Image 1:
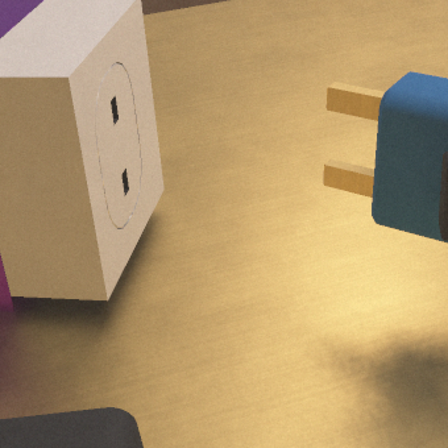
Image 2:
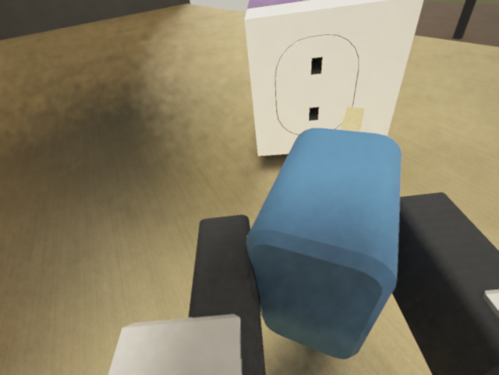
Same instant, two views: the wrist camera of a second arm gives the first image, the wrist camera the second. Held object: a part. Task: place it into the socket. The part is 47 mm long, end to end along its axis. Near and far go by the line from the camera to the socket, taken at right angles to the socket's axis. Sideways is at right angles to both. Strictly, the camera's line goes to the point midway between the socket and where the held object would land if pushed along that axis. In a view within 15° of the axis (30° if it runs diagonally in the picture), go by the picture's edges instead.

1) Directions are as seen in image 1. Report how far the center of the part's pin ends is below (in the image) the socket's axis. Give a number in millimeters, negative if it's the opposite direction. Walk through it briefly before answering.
Tip at (327, 134), socket at (120, 147)
Gap along the axis ≈ 58.5 mm
Pushed straight in, it lands at (117, 132)
Its miss has a component of 14.7 px up in the image
Scale that way ≈ 3.63 px/mm
Offset = 14.7 / 3.63 = 4.0 mm
=> -4.0

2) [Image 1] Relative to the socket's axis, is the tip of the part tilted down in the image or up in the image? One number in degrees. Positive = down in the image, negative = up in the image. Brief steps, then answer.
Tip at (327, 134)
30 mm back along its center line: (434, 159)
If it were straight, that would be at (442, 136)
The difference has a component of 22.9 px down in the image
At about 3.96 px/mm, that's 22.9 / 3.96 = 5.8 mm
Its back end leans asin(5.8 / 30) = 11° that way, so its tip points up in the image
=> -11

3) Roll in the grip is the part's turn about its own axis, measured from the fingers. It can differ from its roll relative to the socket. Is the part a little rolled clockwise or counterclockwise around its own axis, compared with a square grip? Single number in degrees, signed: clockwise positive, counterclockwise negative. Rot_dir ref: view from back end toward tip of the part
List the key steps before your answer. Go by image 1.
Across its tip, its midline runs from (325, 182) to (329, 84)
Square in the fingers, that would run from (325, 182) to (330, 83)
So it's rolled about 1° counterclockwise
=> -1

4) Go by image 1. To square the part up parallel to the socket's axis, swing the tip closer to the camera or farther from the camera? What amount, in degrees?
closer, 18°

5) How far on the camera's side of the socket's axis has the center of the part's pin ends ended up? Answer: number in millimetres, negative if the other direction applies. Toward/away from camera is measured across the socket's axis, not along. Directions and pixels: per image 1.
+2.0
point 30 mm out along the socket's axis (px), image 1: (224, 148)
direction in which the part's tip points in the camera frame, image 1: [-0.85, -0.29, 0.43]
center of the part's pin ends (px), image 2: (347, 153)
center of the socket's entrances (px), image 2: (315, 91)
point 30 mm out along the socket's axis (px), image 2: (327, 121)
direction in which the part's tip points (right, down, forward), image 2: [0.40, -0.67, 0.63]
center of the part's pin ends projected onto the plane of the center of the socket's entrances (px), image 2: (315, 81)
